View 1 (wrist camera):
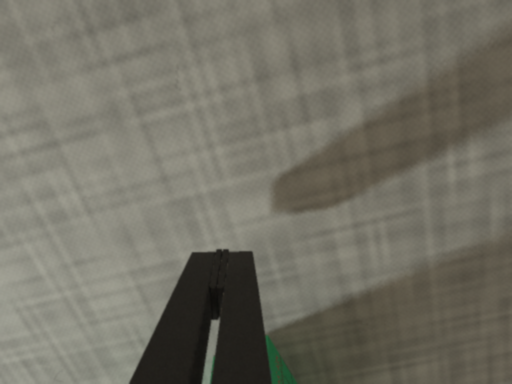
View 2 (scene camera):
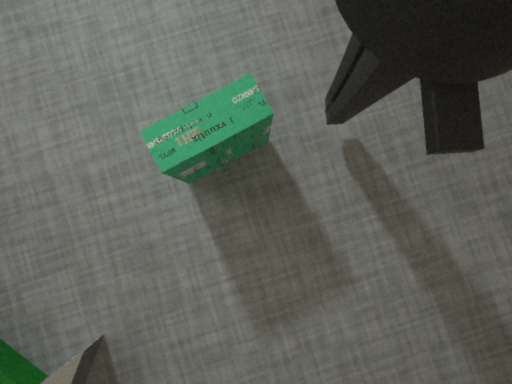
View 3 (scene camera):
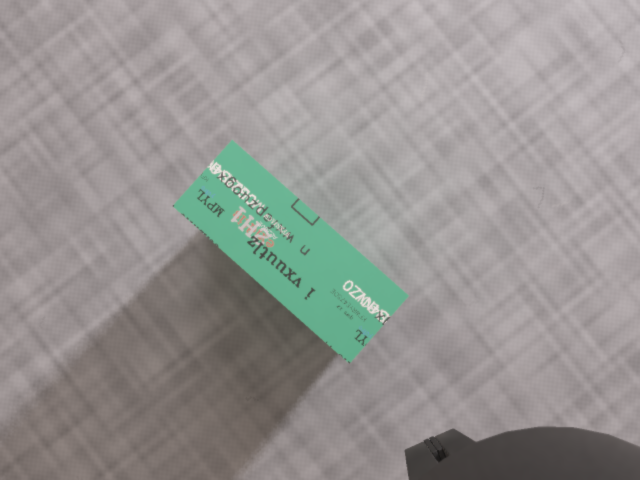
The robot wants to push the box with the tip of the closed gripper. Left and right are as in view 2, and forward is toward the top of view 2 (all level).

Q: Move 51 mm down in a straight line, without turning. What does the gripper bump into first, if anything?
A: The table
